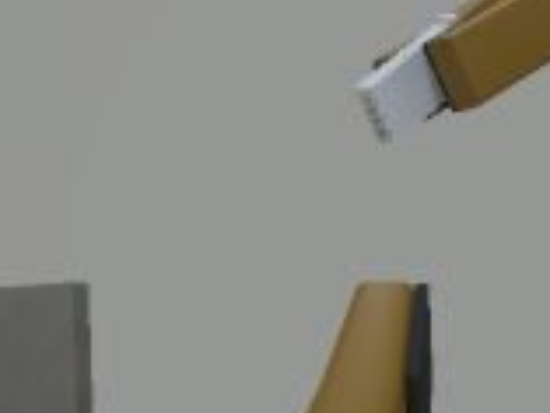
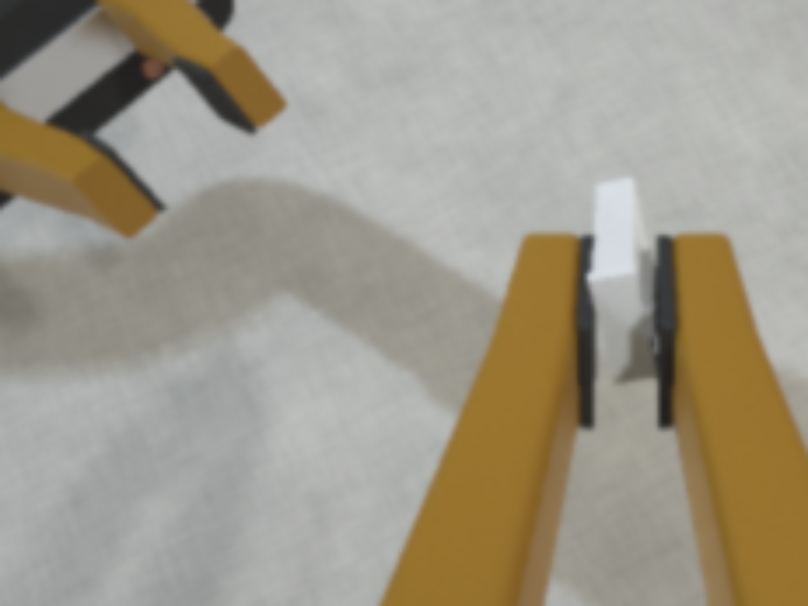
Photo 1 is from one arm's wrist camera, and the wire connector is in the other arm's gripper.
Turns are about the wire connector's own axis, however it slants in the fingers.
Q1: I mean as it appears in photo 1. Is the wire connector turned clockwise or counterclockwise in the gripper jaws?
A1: clockwise
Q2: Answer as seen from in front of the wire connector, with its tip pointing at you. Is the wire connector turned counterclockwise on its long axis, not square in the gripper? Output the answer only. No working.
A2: no
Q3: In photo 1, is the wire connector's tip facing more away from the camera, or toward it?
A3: toward
